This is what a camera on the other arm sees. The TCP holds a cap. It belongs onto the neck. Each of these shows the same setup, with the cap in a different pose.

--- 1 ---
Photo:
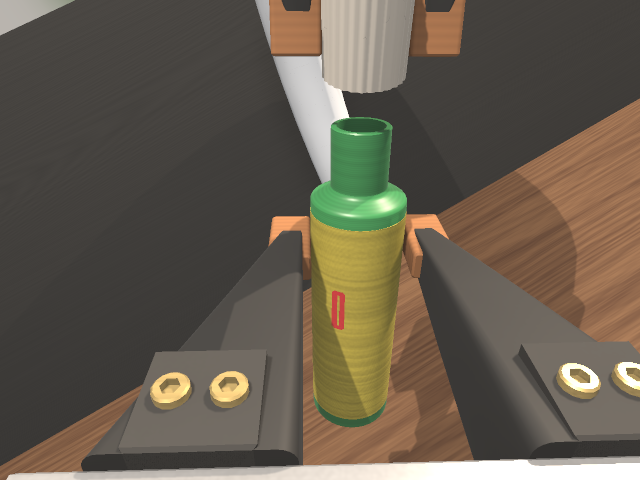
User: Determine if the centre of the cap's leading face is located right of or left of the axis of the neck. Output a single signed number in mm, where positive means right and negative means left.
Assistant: 0.0

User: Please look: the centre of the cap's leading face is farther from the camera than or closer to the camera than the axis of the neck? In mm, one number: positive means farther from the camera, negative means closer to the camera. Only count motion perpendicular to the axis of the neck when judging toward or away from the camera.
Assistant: 0.0

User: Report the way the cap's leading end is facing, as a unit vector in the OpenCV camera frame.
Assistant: [0.02, 0.72, 0.69]

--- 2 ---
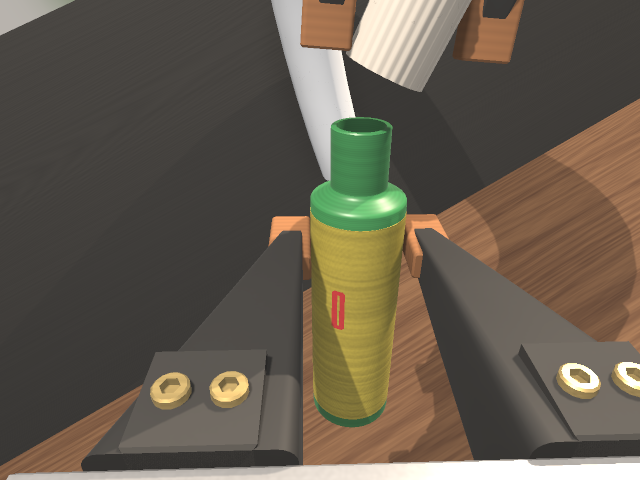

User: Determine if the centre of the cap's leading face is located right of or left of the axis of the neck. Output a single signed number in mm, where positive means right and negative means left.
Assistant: 4.5

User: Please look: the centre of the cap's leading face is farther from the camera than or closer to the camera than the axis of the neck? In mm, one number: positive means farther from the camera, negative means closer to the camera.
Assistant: -0.9

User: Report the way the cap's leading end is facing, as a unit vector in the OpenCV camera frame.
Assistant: [-0.41, 0.79, 0.46]
